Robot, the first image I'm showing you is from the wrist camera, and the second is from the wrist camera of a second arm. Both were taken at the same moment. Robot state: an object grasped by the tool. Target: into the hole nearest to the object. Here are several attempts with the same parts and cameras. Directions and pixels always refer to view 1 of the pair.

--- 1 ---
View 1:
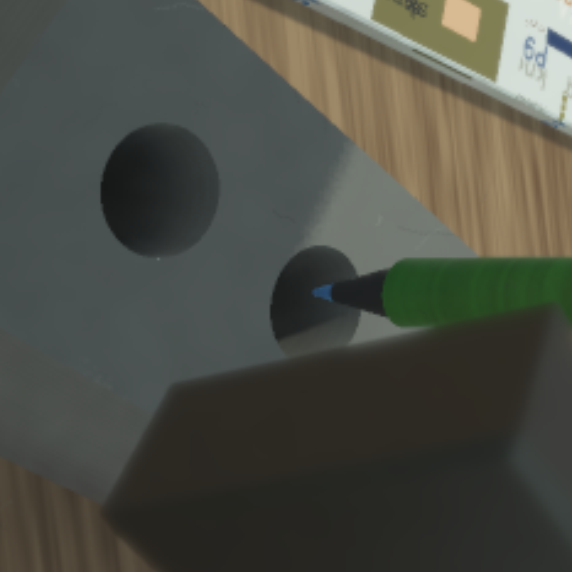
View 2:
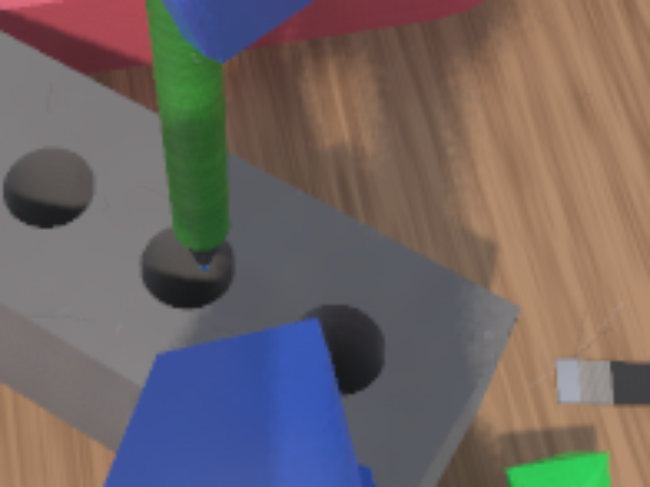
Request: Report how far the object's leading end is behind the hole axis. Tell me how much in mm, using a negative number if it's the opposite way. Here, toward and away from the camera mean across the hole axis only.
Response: -3

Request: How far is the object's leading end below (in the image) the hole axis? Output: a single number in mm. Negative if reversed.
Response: -2

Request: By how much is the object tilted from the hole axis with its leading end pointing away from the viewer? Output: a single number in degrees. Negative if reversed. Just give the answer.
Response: 0

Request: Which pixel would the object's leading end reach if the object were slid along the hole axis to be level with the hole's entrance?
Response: [301, 292]

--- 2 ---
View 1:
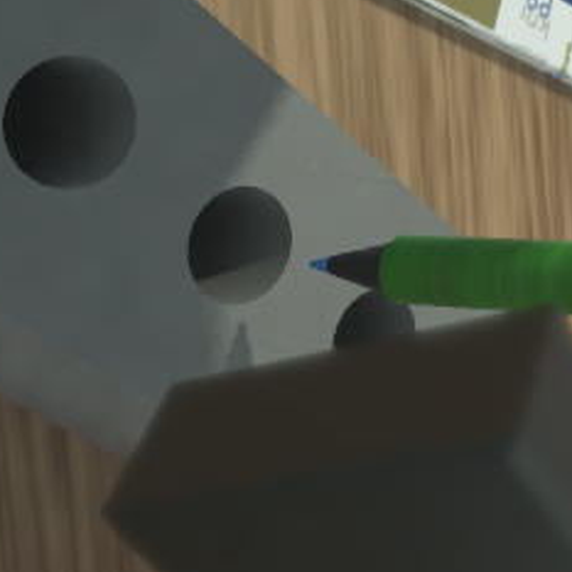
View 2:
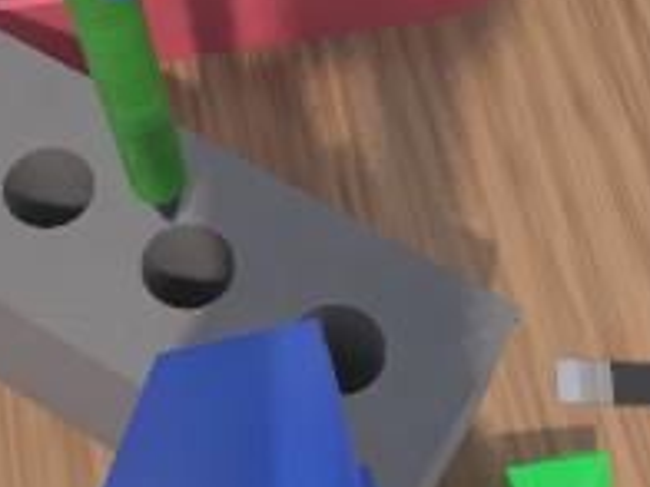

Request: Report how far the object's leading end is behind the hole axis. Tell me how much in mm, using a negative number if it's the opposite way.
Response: 2

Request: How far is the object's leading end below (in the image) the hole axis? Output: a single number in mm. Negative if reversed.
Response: 1

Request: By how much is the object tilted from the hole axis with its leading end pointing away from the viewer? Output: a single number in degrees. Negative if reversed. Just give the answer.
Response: -4

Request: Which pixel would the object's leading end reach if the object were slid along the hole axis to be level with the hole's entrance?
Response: [252, 258]
